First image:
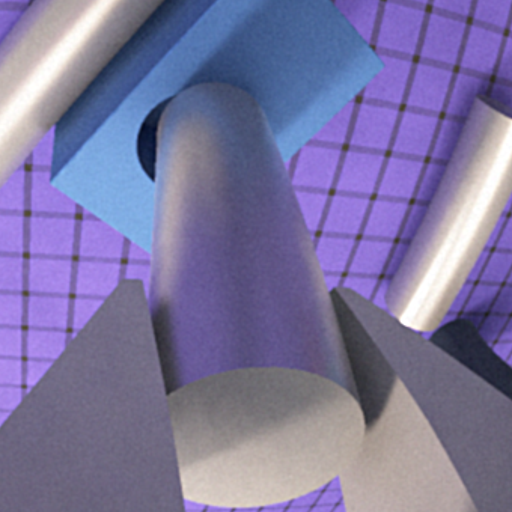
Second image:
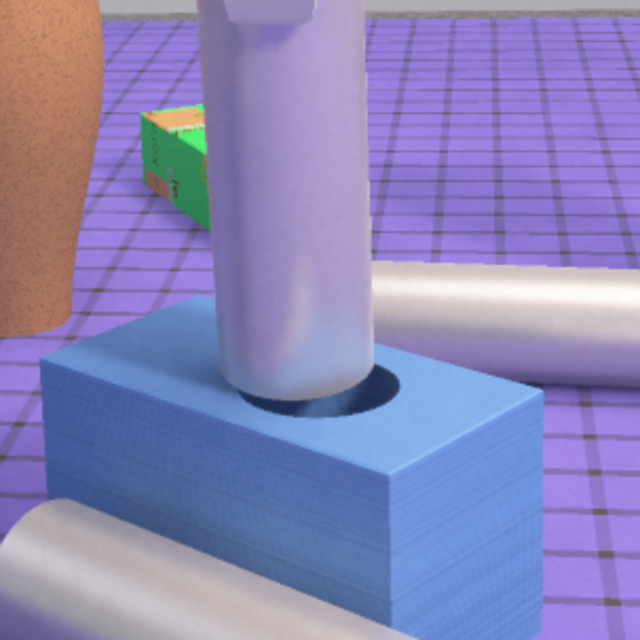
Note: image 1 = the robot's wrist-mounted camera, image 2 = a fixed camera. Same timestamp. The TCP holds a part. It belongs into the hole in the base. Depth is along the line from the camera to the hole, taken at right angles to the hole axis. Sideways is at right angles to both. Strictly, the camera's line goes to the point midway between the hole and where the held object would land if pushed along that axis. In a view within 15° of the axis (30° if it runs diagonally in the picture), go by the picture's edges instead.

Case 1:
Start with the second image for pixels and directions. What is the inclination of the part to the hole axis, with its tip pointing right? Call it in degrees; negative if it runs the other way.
1
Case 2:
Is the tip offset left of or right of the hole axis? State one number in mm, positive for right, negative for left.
-4.2
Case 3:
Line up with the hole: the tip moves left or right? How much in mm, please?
4.2 mm right
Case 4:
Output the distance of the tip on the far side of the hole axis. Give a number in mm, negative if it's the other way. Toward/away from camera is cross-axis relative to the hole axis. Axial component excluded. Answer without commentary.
4.9
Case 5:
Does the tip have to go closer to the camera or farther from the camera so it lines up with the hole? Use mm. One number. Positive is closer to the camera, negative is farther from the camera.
4.9
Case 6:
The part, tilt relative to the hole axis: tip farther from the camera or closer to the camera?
Farther
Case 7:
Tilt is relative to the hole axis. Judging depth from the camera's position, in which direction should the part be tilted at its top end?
Away from the camera's position
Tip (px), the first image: [213, 135]
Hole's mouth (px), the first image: [192, 144]
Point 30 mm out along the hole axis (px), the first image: [213, 200]
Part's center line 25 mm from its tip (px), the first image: [220, 178]
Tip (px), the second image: [296, 360]
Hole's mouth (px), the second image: [318, 385]
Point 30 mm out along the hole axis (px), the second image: [315, 234]
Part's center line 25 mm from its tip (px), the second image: [291, 242]
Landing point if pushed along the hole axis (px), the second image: [296, 376]
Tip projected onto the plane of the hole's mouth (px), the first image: [211, 130]
